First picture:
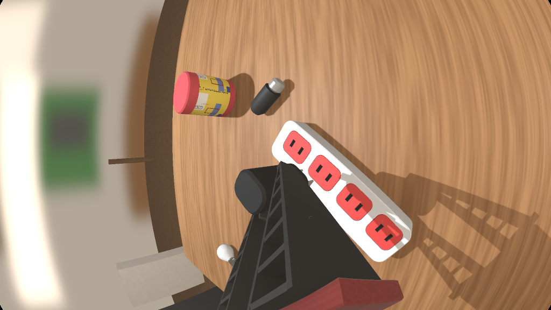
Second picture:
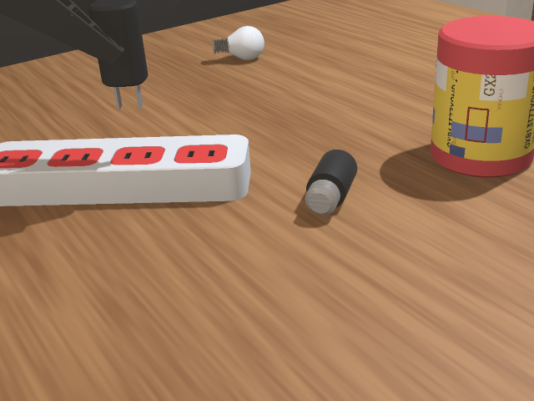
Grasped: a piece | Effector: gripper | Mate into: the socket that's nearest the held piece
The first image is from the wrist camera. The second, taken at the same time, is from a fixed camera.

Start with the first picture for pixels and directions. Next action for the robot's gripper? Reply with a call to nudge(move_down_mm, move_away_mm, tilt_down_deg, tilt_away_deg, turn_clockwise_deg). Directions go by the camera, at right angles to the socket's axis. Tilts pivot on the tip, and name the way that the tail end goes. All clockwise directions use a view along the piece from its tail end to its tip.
nudge(0.2, -0.1, 0, 0, 0)

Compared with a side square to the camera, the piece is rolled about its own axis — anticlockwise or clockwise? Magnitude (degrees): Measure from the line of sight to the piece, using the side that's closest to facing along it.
anticlockwise, 34°
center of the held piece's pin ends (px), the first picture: (306, 177)
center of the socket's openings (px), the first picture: (323, 173)
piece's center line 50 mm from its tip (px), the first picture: (262, 188)
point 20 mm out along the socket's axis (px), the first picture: (313, 176)
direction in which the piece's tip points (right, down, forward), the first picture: [0.65, -0.05, 0.76]
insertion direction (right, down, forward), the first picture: [0.65, -0.05, 0.76]
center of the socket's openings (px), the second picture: (137, 155)
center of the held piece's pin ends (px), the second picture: (130, 108)
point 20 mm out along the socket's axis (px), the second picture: (132, 125)
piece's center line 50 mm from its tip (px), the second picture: (116, 24)
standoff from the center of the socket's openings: 31 mm
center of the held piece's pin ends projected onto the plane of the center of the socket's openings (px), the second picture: (138, 155)
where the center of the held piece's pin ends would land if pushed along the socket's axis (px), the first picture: (323, 172)
